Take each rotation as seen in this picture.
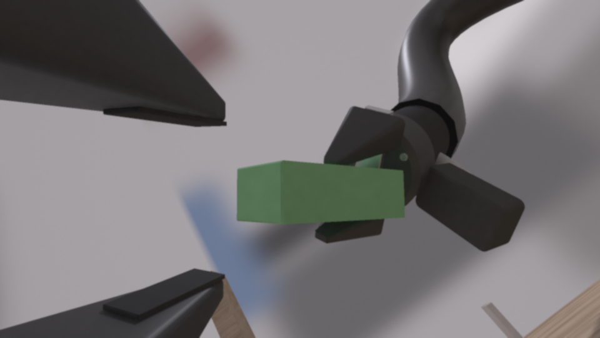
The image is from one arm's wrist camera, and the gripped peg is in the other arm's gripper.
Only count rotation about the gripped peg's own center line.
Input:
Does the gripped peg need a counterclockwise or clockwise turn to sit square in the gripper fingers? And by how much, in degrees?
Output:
29 degrees clockwise

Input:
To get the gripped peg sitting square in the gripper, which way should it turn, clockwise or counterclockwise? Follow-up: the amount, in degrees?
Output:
29 degrees clockwise
